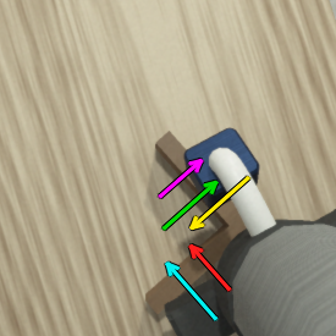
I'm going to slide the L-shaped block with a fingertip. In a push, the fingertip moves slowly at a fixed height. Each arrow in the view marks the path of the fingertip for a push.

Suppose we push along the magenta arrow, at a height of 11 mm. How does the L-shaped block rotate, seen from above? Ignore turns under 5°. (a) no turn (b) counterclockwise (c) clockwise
c
